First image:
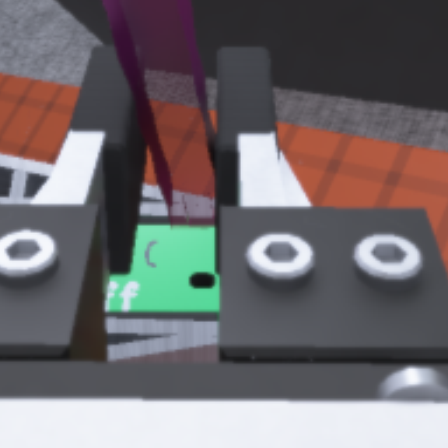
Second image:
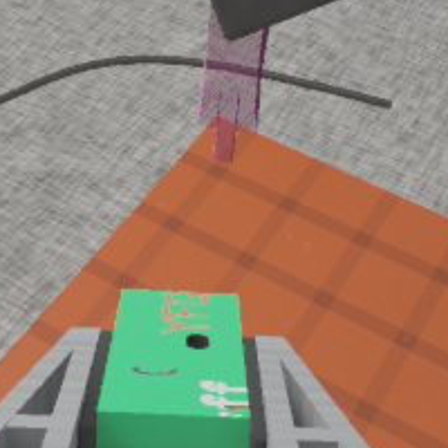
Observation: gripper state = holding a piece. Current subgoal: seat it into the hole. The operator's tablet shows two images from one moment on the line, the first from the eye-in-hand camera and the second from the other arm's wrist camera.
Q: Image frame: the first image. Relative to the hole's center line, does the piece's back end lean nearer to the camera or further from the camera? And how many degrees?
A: 2 degrees nearer
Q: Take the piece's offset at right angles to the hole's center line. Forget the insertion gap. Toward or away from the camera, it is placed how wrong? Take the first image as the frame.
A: Too much toward the camera
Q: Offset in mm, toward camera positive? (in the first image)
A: 2 mm
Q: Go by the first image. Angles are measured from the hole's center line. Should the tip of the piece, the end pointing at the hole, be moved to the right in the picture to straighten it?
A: No
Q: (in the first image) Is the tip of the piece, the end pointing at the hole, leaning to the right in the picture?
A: Yes
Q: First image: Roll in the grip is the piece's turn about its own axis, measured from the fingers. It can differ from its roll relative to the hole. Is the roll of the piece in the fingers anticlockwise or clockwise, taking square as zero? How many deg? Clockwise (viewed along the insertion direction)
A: 0 degrees
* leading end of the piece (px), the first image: (202, 221)
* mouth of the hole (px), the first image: (202, 280)
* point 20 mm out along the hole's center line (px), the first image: (201, 221)
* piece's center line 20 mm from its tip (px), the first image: (184, 150)
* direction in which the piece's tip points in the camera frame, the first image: [0.09, 0.57, 0.82]
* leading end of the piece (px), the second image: (223, 157)
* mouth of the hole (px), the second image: (197, 341)
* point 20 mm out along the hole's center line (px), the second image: (206, 182)
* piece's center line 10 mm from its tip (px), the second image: (232, 75)
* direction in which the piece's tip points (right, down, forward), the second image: [-0.10, 0.95, 0.31]
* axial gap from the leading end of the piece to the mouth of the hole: 23 mm
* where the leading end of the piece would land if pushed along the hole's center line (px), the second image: (212, 341)
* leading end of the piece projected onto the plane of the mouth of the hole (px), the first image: (203, 290)
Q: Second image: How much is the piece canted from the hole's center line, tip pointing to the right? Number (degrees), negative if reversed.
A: -3
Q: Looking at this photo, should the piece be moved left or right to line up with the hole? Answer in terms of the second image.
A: It should be moved left.
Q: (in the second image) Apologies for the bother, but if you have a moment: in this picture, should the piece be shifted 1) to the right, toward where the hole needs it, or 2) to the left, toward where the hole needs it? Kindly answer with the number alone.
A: 2
